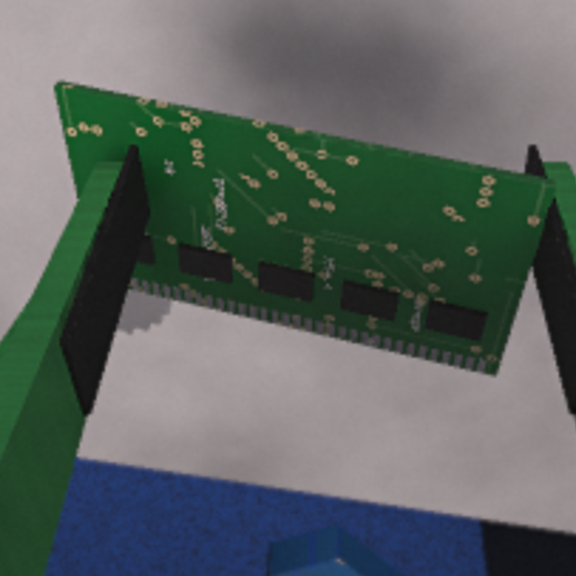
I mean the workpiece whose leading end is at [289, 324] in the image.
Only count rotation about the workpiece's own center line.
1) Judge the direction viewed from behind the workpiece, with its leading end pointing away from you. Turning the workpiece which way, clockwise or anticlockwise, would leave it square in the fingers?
anticlockwise
